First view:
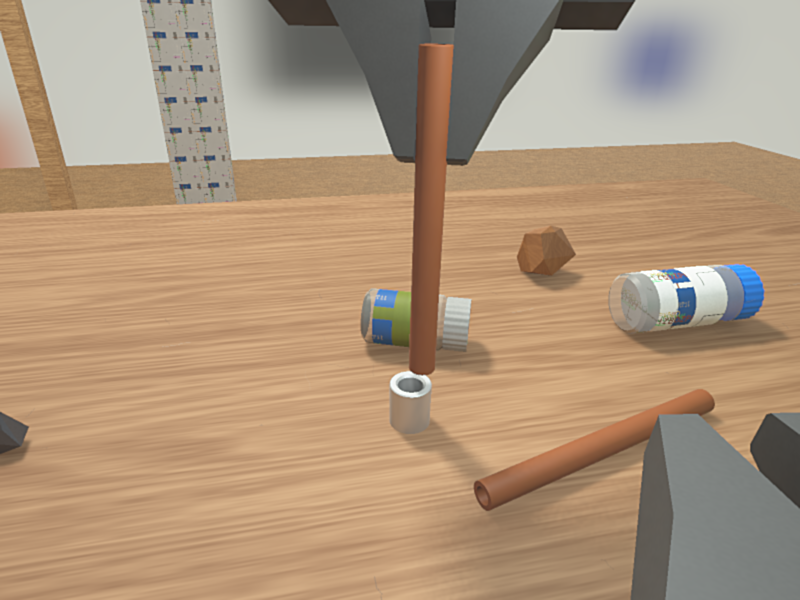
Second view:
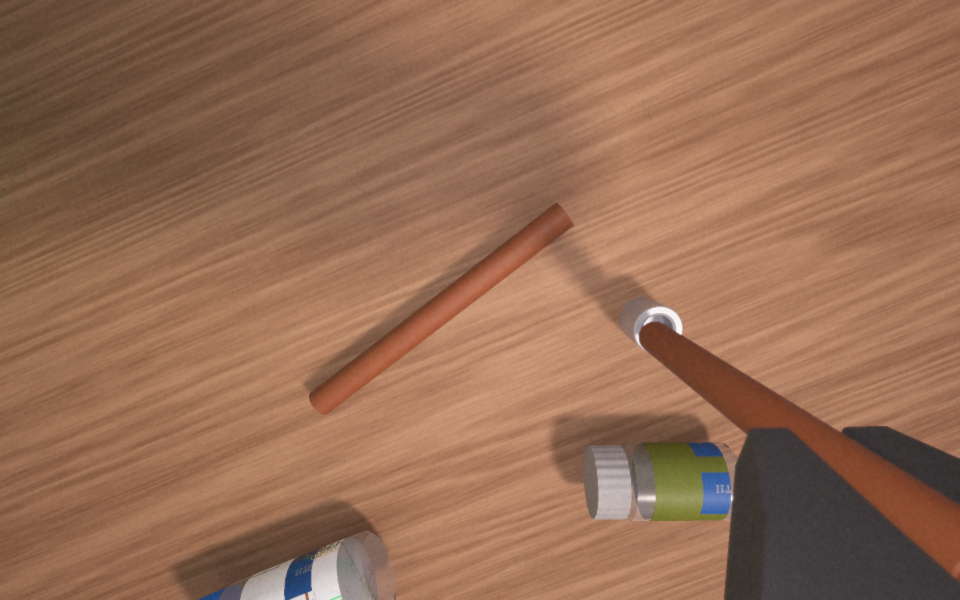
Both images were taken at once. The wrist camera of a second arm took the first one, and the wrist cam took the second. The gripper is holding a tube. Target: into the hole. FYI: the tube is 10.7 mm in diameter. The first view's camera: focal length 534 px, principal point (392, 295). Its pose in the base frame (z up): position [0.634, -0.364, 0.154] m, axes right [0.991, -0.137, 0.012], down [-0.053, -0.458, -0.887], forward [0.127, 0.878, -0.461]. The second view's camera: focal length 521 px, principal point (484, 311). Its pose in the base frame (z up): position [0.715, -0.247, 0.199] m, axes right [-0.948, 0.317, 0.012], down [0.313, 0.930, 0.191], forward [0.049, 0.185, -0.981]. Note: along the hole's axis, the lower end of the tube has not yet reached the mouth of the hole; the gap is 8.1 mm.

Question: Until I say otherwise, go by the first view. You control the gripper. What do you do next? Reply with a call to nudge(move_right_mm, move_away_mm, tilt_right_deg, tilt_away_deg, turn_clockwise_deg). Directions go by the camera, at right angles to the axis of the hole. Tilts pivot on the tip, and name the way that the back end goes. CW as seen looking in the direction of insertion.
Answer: nudge(-4.3, 0.2, 0, 0, 0)
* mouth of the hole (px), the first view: (410, 383)
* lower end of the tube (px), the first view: (421, 367)
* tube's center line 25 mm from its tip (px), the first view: (424, 314)
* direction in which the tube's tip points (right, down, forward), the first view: [-0.01, 0.89, 0.46]
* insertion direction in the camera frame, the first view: [-0.01, 0.89, 0.46]
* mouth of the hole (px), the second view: (658, 330)
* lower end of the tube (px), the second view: (654, 336)
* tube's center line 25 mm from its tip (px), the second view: (682, 356)
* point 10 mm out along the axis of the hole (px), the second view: (668, 337)
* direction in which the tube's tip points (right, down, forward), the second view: [-0.01, -0.19, 0.98]
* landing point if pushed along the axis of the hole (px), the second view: (646, 331)
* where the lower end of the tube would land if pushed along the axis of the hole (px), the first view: (421, 384)

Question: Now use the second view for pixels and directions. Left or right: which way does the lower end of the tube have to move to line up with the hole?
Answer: right

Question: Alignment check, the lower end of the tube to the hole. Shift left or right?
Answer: right
